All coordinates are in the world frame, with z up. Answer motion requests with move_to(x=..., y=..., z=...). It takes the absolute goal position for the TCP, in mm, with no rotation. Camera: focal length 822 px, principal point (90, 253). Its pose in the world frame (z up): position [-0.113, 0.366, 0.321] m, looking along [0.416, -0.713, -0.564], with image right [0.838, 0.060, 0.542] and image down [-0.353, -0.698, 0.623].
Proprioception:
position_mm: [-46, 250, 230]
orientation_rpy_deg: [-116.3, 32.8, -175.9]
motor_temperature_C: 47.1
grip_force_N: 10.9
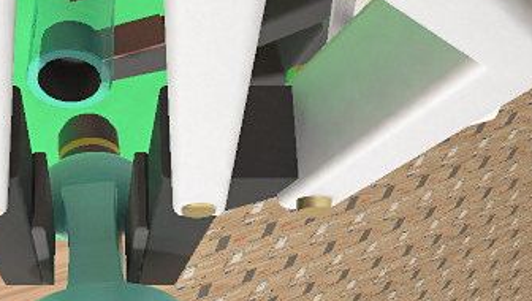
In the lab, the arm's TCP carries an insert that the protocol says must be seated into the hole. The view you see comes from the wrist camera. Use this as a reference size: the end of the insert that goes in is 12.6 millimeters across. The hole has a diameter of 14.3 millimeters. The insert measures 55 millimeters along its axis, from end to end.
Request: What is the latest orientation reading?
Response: [-116.3, 32.8, -175.9]
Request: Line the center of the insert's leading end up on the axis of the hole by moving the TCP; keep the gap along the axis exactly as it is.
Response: move_to(x=-49, y=245, z=227)
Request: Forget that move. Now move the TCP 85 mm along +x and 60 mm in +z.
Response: move_to(x=39, y=250, z=290)
